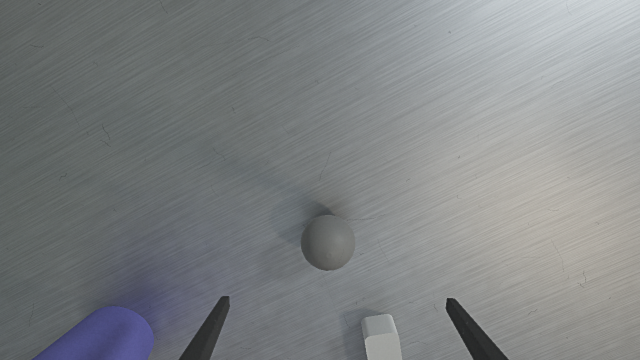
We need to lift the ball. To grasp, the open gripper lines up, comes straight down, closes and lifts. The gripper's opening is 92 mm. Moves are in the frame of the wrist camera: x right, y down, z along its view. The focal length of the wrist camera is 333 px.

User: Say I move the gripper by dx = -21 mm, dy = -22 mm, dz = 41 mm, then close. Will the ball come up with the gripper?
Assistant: No
